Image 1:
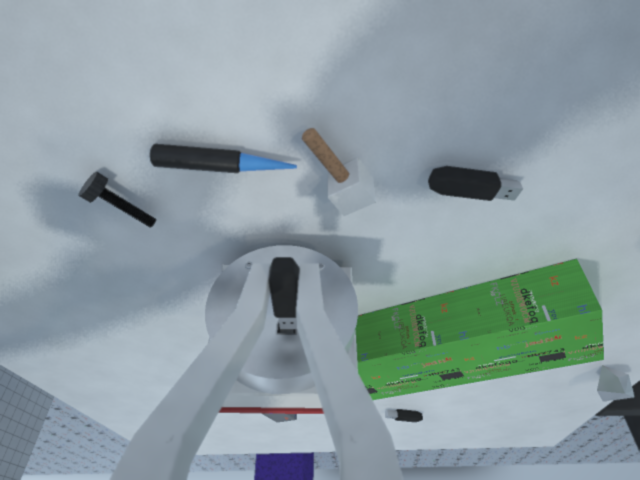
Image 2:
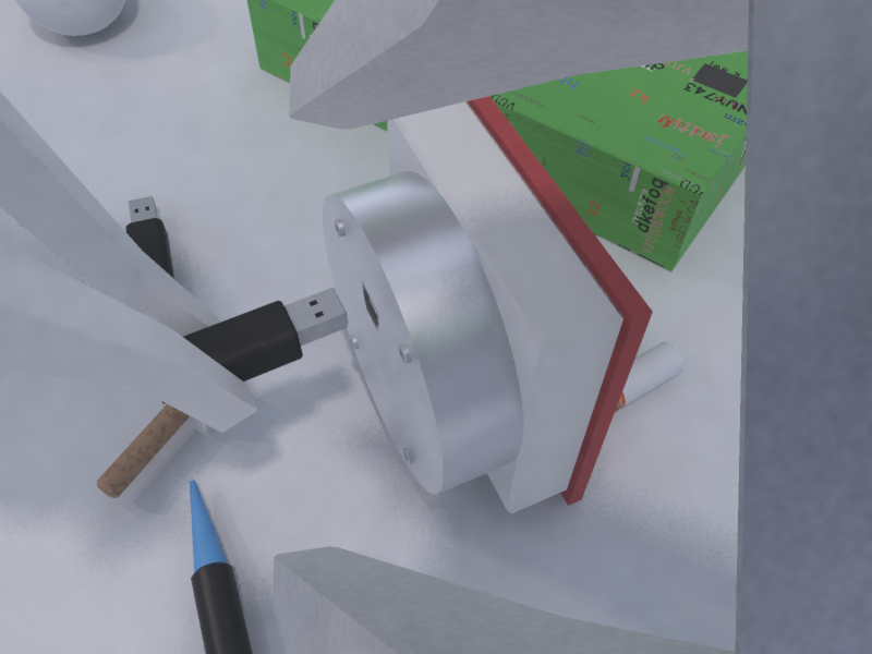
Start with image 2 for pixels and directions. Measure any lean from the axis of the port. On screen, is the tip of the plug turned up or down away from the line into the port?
up
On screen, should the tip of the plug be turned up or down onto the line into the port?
down
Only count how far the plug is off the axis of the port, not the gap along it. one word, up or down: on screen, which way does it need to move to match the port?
down
